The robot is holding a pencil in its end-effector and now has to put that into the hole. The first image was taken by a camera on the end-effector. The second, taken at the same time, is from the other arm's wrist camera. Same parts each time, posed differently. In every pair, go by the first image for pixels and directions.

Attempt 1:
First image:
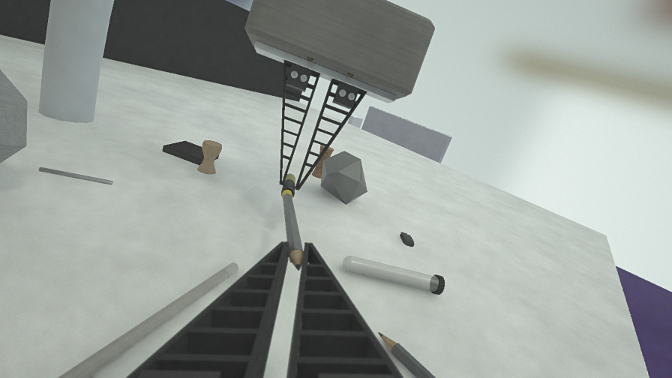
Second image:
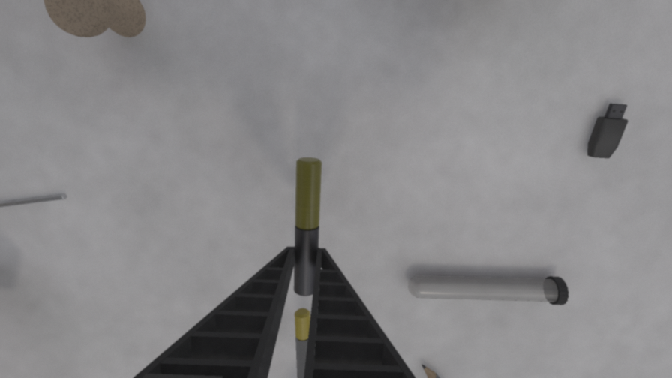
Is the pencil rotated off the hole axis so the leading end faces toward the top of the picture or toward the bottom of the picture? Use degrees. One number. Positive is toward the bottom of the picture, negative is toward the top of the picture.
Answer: 1

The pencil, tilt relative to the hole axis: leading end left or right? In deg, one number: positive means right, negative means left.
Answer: -4
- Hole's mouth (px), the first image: (287, 193)
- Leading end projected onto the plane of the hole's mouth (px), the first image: (287, 191)

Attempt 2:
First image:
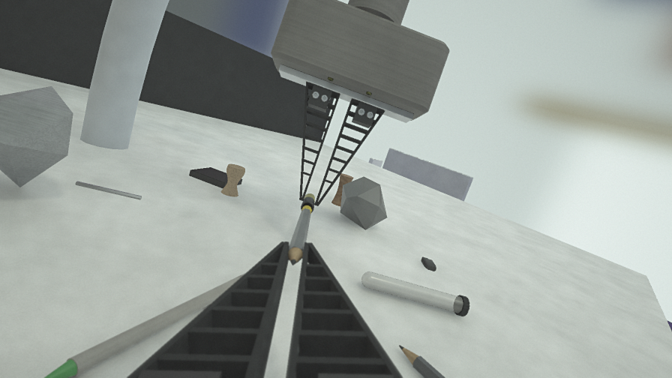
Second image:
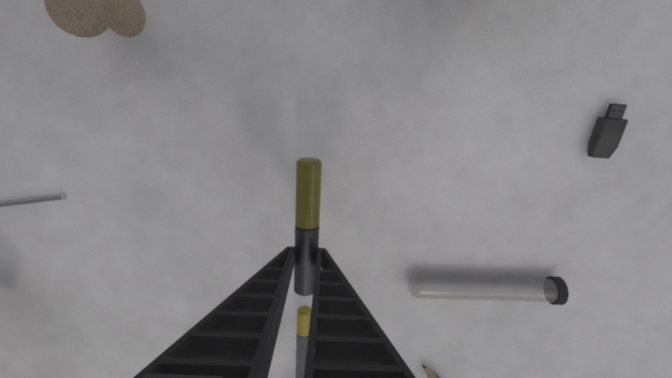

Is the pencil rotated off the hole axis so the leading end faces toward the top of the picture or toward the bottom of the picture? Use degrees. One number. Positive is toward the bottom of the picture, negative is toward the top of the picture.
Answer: 0

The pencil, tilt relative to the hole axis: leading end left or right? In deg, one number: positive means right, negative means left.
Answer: 0
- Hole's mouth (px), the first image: (307, 207)
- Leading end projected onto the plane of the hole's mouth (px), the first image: (307, 208)

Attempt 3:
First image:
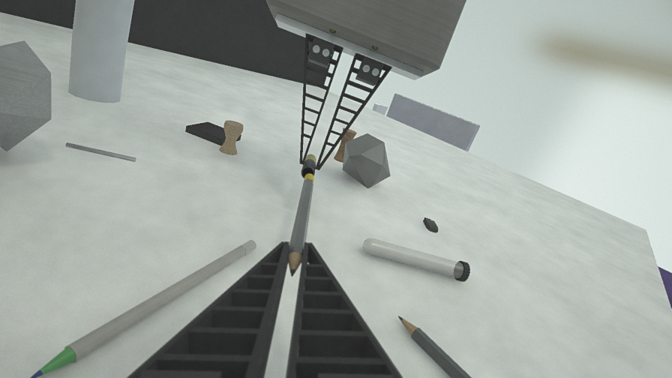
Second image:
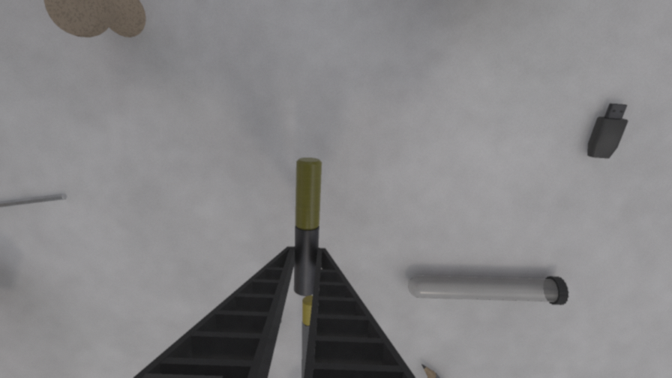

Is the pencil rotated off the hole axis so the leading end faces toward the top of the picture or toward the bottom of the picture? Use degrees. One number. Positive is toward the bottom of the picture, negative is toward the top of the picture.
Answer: -4

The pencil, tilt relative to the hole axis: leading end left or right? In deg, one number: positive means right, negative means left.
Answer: 1
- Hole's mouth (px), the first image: (307, 172)
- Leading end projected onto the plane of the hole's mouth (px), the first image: (309, 176)

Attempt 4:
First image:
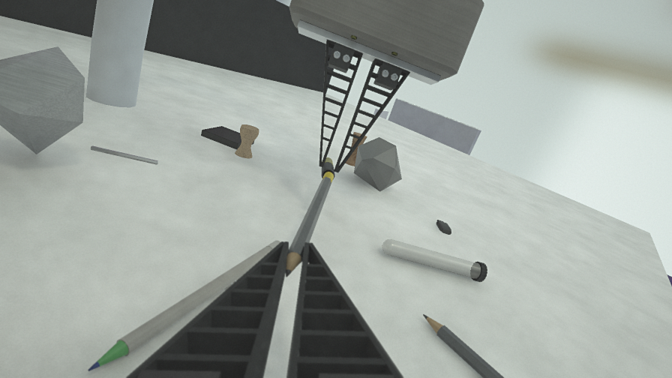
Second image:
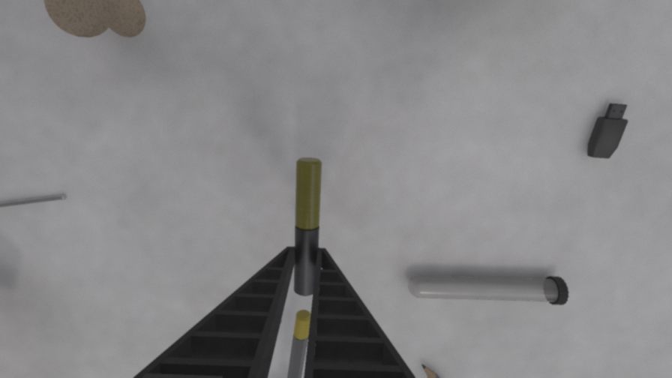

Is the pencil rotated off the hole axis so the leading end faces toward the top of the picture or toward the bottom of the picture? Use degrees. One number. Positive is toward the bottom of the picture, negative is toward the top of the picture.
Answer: -5

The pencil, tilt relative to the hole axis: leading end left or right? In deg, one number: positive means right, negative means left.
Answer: 8
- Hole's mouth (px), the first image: (328, 175)
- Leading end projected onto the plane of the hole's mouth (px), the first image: (328, 173)
